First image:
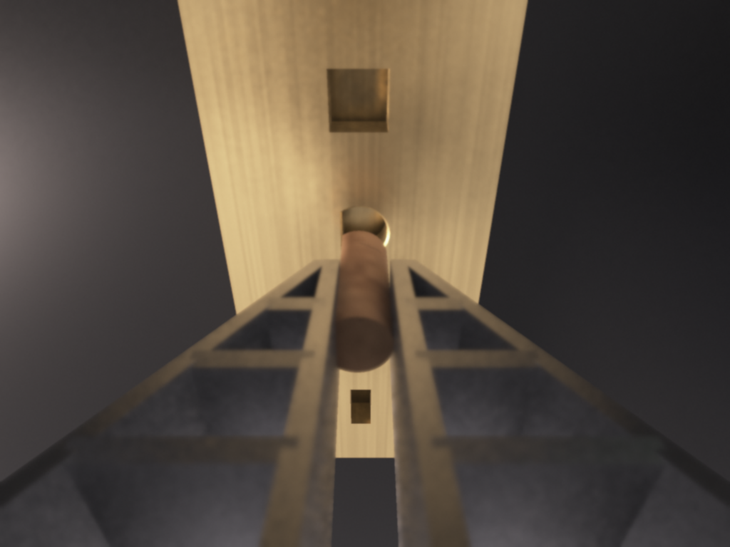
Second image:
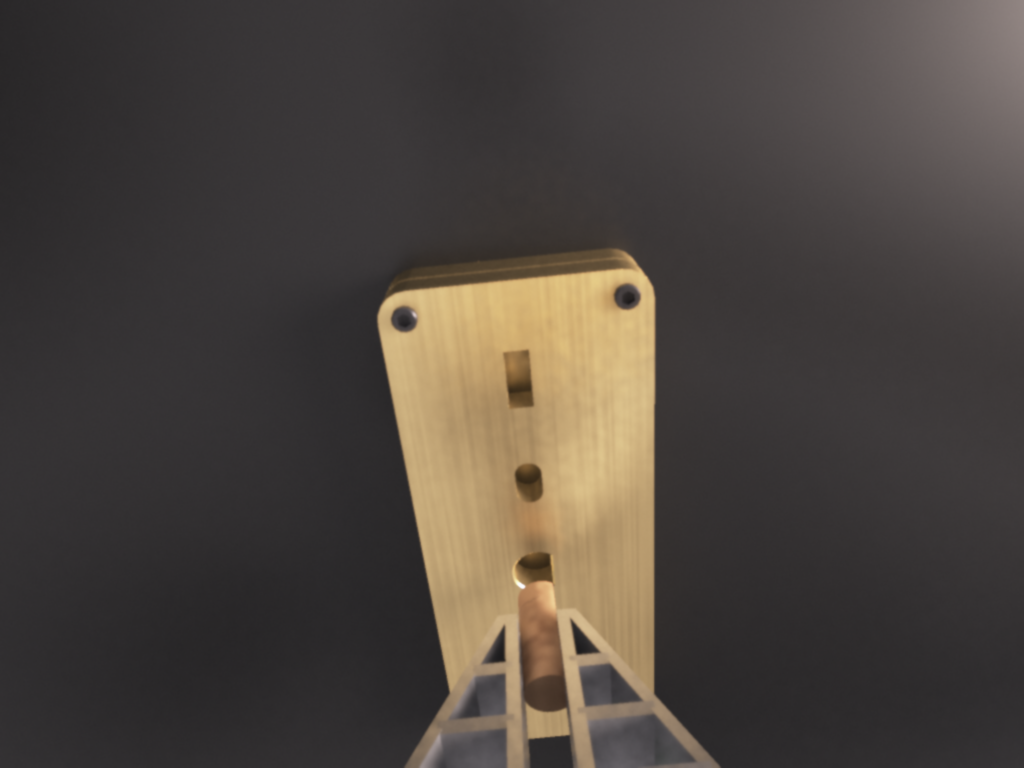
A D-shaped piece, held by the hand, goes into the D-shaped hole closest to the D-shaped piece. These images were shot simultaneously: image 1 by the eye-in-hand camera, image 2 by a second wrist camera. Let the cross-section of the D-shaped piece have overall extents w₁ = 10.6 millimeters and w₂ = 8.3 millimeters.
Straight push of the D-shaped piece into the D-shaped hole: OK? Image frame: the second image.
Yes. It's lined up and straight, so guide it straight in.
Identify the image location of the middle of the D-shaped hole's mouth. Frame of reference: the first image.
[359, 233]
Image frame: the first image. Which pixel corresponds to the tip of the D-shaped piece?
[359, 255]
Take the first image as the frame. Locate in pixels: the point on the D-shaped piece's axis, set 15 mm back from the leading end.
[358, 302]
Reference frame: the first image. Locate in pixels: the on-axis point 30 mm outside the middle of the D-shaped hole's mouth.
[357, 325]
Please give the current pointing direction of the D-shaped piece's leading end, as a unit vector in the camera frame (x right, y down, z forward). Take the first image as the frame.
[0.00, -0.54, 0.84]
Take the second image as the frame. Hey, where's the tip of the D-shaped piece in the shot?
[540, 598]
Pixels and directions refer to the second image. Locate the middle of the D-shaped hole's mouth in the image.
[537, 571]
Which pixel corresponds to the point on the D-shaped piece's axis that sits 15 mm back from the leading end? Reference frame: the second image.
[545, 650]
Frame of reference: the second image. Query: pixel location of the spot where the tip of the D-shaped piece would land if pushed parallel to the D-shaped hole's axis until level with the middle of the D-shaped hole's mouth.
[537, 571]
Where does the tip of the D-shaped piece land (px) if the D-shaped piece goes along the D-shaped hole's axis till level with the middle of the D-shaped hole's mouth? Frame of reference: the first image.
[359, 233]
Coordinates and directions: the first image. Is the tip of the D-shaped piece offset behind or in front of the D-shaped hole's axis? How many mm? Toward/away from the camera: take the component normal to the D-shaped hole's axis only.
0.0 mm
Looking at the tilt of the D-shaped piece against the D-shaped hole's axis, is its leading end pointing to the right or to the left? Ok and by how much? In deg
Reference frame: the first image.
0 deg
